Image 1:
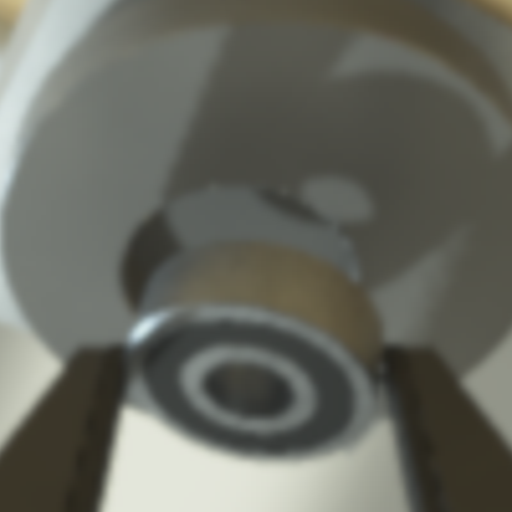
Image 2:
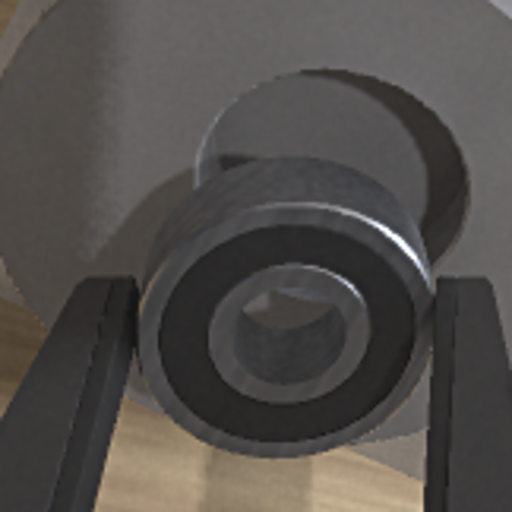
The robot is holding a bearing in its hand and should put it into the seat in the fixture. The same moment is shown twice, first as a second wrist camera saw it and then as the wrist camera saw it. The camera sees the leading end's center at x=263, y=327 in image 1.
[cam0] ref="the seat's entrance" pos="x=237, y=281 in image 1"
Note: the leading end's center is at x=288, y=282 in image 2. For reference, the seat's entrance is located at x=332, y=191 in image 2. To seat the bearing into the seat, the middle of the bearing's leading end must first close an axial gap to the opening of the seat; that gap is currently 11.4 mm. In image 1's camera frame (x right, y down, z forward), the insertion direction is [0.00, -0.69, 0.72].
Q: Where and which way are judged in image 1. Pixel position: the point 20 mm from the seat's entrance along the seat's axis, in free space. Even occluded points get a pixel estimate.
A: x=235, y=403
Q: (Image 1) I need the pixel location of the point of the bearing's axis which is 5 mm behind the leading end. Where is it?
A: x=255, y=361
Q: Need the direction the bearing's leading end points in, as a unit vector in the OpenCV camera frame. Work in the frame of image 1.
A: [0.18, -0.74, 0.65]
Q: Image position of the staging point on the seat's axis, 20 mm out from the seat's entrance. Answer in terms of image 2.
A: x=304, y=312
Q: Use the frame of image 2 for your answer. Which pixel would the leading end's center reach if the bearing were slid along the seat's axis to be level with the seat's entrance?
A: x=305, y=216
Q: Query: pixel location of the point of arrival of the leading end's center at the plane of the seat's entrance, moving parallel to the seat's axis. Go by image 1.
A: x=262, y=261
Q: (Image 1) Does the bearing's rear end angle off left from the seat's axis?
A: Yes
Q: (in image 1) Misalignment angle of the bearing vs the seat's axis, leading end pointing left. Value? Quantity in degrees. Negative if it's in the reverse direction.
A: -10.3
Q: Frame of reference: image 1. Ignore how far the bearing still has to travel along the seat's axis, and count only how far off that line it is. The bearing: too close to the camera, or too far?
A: Too close
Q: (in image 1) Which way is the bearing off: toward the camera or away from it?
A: Toward the camera, 3 mm.
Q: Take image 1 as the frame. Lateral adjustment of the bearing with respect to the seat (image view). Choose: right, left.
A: Left
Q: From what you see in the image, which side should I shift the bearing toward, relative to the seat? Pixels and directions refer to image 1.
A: The left
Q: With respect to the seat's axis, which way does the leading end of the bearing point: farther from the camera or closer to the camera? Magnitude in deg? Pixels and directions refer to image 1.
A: Closer, 4.9 degrees
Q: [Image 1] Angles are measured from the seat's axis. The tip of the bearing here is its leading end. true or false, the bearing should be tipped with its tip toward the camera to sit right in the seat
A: false
